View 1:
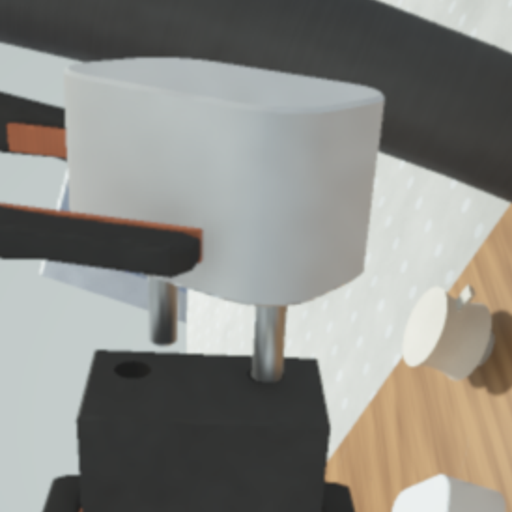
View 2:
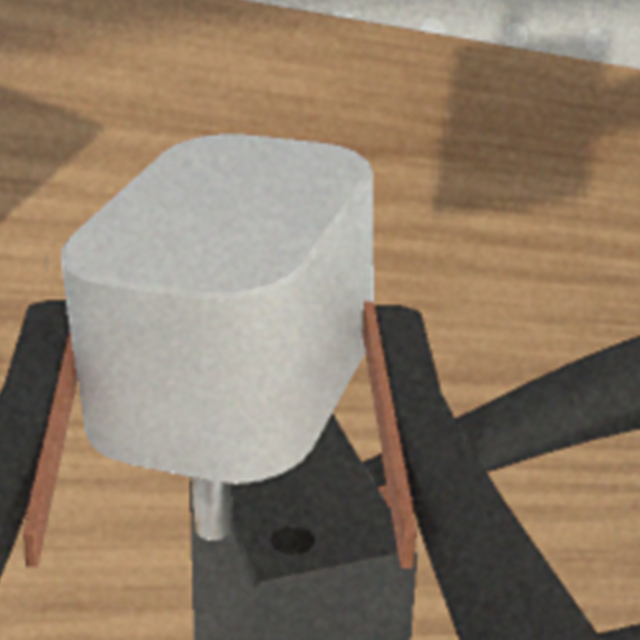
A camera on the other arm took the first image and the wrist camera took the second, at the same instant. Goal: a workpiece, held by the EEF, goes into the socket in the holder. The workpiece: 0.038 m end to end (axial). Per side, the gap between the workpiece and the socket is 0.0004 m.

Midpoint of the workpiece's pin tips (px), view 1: (213, 359)
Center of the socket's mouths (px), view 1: (199, 372)
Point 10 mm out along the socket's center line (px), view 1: (201, 308)
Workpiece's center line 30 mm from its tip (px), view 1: (220, 148)
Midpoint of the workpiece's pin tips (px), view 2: (244, 481)
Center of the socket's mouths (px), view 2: (269, 491)
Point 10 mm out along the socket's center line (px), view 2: (270, 424)
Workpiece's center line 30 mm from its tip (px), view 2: (229, 270)
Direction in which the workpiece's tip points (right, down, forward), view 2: [0.03, 0.89, 0.46]
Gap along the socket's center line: 1 mm
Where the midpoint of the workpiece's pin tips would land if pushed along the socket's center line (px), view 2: (244, 485)
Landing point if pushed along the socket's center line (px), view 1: (212, 363)
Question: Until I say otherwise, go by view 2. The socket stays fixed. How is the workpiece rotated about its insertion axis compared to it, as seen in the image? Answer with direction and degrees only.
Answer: clockwise 37 degrees
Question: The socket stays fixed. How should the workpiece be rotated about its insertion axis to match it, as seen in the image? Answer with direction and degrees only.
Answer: counterclockwise 37 degrees
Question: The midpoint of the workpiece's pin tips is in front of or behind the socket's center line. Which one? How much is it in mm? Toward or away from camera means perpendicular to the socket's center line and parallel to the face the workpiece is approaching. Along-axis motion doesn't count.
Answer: Behind, 1 mm
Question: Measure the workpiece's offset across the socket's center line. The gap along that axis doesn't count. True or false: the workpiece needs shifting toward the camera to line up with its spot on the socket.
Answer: True
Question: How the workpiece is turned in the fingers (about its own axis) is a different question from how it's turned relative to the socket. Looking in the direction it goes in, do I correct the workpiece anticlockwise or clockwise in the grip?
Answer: anticlockwise
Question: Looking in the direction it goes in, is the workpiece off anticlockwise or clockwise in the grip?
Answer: clockwise
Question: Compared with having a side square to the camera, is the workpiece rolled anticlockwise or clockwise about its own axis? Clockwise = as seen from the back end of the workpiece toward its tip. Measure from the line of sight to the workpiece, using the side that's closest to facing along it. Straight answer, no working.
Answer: Clockwise
